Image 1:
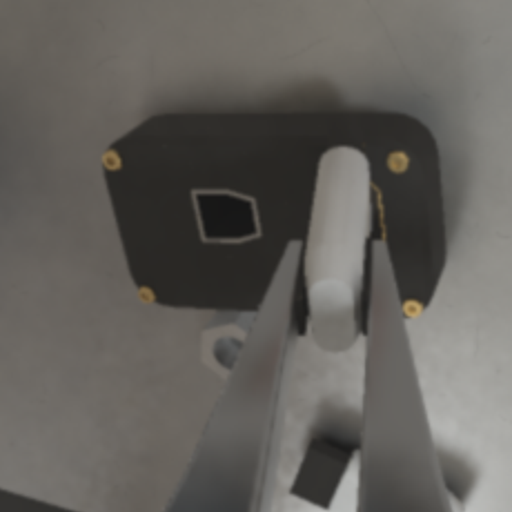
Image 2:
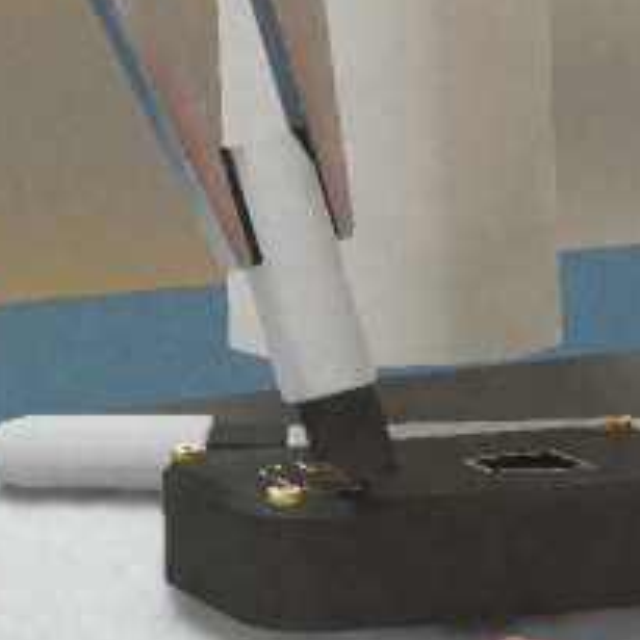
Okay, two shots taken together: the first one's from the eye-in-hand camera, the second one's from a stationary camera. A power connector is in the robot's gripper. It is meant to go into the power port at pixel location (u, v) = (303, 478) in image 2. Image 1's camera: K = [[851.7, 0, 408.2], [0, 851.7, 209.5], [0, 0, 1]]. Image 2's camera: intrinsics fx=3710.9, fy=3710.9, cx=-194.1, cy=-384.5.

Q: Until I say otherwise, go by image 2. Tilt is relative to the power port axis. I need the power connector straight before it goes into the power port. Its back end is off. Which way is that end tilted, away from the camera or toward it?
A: Away from the camera.

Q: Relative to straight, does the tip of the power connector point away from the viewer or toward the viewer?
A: toward

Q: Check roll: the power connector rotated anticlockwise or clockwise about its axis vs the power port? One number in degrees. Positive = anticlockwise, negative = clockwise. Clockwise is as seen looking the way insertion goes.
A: -7

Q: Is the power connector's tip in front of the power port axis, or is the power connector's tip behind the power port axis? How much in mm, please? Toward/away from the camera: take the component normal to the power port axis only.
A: In front, 15.1 mm

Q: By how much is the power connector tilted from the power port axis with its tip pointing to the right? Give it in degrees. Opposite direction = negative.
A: 16

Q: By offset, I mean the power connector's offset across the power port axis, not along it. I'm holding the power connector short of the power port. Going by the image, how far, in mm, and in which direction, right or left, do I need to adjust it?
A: 8.0 mm, left
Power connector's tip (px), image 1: [349, 159]
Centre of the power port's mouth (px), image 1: [366, 220]
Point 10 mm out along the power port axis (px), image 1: [354, 239]
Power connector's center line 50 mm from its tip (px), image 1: [333, 310]
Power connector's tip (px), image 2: [357, 481]
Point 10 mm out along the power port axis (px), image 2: [302, 412]
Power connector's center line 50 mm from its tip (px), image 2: [258, 152]
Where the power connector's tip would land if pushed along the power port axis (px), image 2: [358, 497]
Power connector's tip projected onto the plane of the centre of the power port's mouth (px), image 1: [352, 155]

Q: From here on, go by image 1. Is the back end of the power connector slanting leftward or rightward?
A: It slants rightward.
